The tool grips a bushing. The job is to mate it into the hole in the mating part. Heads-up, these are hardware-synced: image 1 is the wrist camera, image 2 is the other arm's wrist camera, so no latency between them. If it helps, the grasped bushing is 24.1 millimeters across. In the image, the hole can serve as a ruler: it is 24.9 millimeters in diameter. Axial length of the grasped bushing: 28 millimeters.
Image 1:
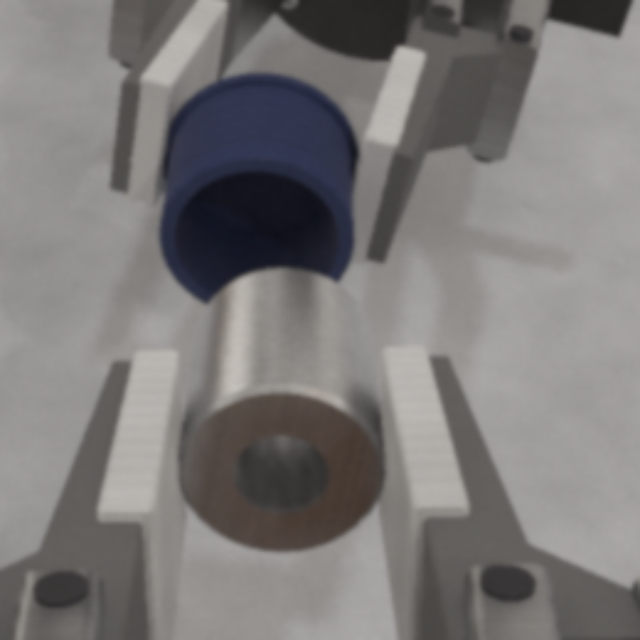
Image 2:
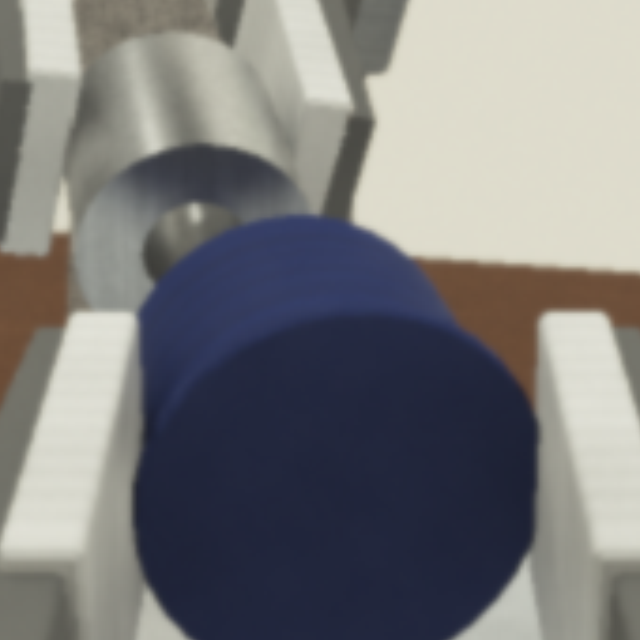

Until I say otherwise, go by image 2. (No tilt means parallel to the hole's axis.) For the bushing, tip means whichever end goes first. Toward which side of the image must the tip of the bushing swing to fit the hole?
Right
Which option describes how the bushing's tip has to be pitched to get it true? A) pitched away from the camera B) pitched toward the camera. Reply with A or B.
B
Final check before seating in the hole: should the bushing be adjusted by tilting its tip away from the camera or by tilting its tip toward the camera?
It should be adjusted by tilting its tip 7° toward the camera.
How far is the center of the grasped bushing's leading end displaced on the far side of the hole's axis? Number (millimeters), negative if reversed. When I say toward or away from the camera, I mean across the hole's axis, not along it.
-2.6
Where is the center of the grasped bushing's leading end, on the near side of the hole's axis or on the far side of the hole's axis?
Near side
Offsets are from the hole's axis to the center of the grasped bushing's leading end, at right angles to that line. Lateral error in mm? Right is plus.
-3.7 mm
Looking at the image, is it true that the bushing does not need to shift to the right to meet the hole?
No
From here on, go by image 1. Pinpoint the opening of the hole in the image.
(256, 241)
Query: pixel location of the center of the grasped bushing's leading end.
(284, 347)
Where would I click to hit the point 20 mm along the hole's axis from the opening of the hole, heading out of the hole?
(252, 323)
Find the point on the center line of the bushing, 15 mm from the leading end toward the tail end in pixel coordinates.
(282, 411)
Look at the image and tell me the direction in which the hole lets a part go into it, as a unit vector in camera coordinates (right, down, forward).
[0.02, -0.57, 0.82]
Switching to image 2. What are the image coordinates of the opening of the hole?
(287, 370)
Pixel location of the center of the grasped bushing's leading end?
(197, 252)
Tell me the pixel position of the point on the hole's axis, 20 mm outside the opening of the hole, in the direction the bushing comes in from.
(250, 282)
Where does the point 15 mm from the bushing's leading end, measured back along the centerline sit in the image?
(180, 182)
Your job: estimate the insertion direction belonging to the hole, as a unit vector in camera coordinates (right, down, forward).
[0.21, 0.34, -0.92]
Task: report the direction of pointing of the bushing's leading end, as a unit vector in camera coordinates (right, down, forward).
[0.18, 0.47, -0.87]
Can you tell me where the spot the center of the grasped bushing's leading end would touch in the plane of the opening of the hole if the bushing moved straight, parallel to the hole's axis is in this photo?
(238, 362)
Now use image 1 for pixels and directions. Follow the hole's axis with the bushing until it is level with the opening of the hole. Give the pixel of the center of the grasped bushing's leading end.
(286, 239)
